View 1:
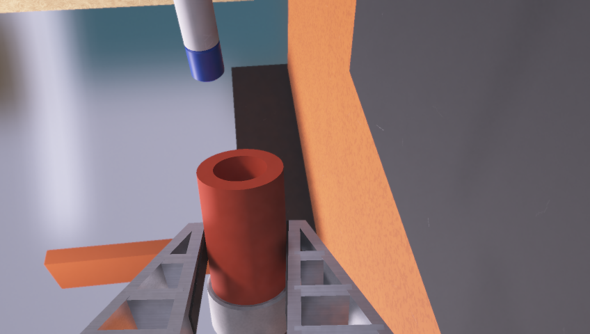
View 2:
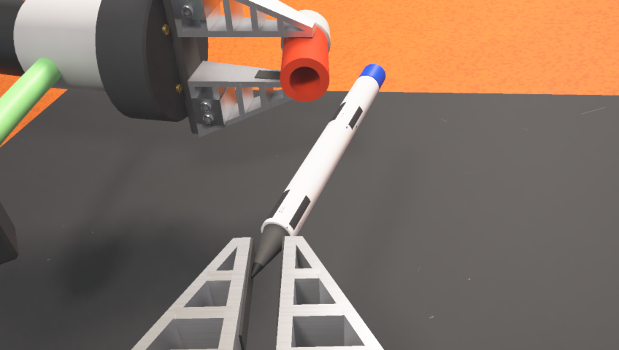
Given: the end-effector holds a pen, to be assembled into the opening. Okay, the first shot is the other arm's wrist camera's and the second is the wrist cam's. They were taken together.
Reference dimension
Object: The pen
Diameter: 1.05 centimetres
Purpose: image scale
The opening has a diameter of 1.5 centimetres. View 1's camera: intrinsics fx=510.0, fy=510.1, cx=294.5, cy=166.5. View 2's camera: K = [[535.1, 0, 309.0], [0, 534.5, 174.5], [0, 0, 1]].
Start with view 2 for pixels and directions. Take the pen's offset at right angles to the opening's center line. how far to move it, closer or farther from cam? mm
farther, 9.8 mm
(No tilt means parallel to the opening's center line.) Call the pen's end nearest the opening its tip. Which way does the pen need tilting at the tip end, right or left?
Left
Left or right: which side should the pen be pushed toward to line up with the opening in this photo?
left
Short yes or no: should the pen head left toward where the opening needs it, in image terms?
Yes
